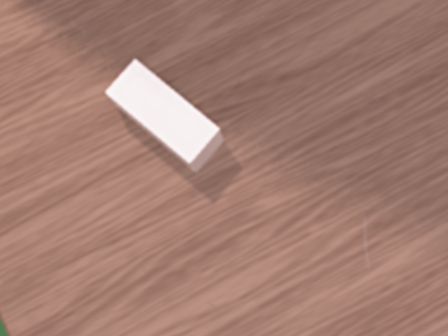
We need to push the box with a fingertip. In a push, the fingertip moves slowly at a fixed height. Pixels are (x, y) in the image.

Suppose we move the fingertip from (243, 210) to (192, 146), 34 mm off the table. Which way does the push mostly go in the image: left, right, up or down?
up

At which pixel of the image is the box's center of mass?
(166, 117)

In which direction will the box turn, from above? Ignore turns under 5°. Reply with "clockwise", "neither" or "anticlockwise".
neither
